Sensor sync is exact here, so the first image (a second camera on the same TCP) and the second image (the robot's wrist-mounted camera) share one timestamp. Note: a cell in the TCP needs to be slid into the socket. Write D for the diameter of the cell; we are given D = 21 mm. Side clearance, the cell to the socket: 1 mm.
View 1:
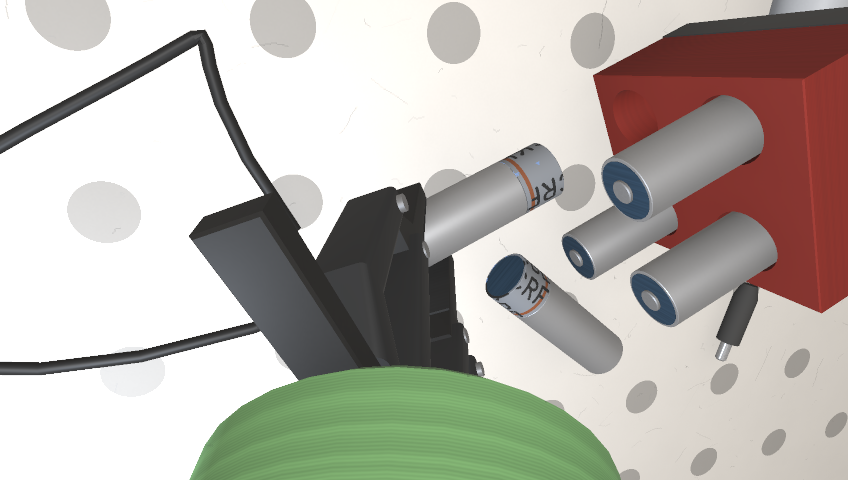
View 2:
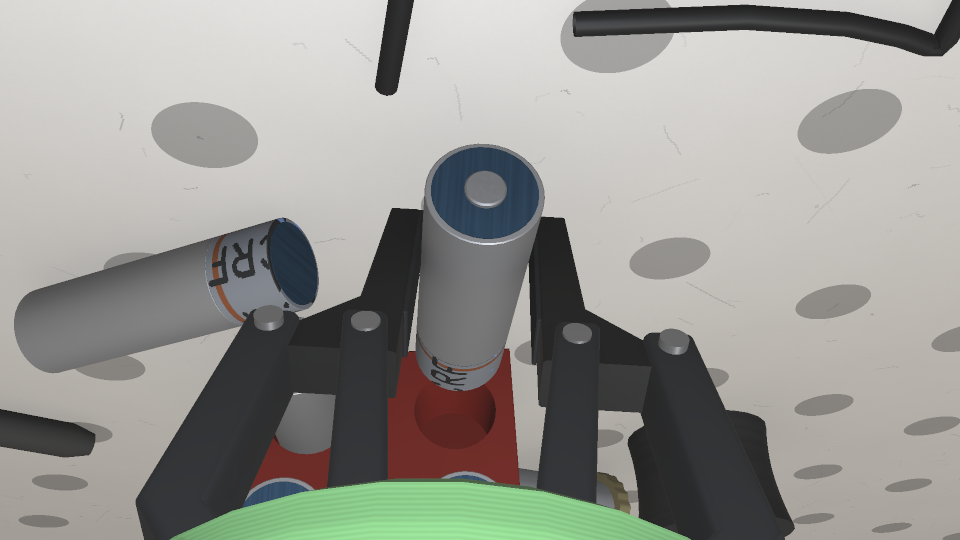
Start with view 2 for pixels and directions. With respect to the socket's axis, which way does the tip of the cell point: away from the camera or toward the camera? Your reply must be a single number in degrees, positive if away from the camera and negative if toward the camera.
2

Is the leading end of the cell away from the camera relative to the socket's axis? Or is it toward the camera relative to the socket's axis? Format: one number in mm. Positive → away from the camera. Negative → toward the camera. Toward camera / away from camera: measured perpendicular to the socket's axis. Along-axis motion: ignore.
-1.1

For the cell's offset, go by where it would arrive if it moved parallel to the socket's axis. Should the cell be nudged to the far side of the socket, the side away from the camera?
Yes

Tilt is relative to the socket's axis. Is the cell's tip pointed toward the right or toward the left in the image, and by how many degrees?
Toward the left, 2°
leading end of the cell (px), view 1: (546, 169)
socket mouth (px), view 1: (634, 118)
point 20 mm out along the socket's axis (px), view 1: (590, 143)
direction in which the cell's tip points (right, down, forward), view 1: [0.86, -0.46, 0.20]
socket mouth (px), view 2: (455, 409)
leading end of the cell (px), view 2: (458, 350)
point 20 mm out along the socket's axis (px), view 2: (456, 381)
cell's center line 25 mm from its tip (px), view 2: (466, 305)
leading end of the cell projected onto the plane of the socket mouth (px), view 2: (455, 413)
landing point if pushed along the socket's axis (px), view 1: (636, 119)

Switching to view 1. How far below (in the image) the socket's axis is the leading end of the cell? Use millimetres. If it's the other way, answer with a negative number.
0.5
